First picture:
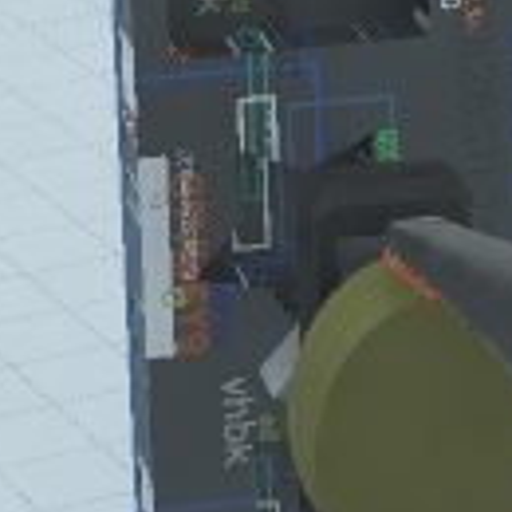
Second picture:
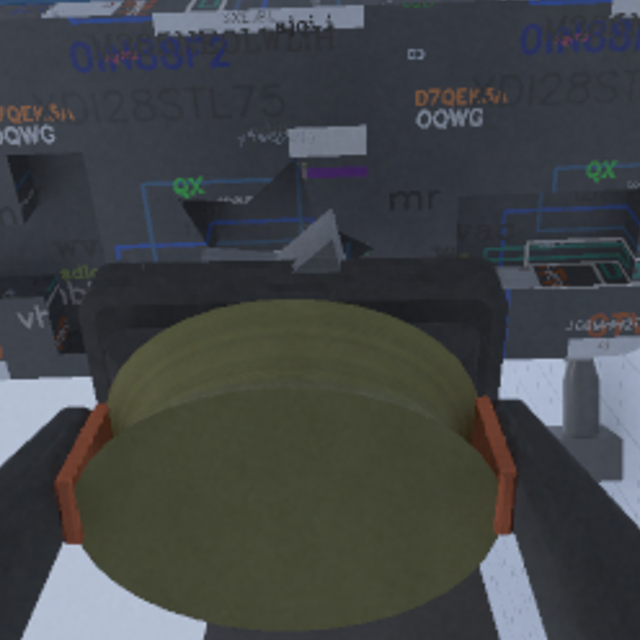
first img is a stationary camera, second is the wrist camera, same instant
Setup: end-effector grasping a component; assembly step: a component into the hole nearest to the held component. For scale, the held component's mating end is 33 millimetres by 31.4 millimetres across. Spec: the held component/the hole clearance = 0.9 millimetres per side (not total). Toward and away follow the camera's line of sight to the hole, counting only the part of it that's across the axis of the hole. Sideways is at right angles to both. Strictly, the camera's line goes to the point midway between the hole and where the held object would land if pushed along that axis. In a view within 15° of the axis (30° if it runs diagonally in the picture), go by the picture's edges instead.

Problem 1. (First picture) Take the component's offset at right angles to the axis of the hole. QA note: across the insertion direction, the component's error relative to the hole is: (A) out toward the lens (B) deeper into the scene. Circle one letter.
B
